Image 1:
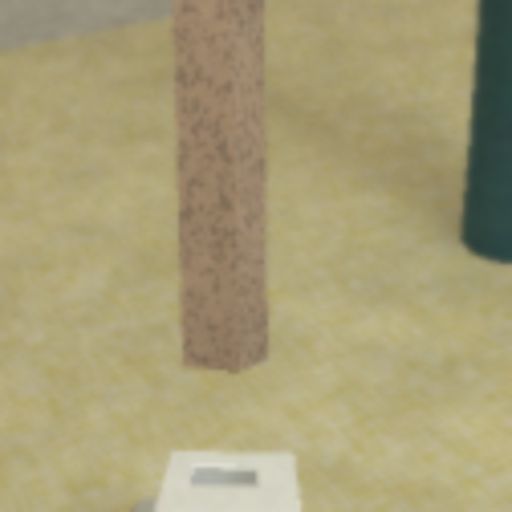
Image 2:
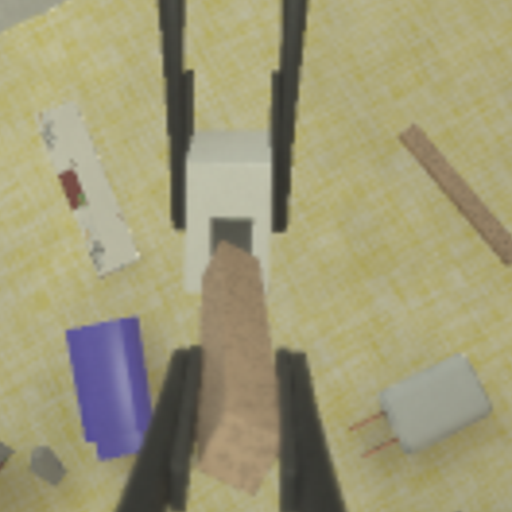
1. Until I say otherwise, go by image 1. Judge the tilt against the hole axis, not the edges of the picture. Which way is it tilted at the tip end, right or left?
right
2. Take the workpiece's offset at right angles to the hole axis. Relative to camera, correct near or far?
Near
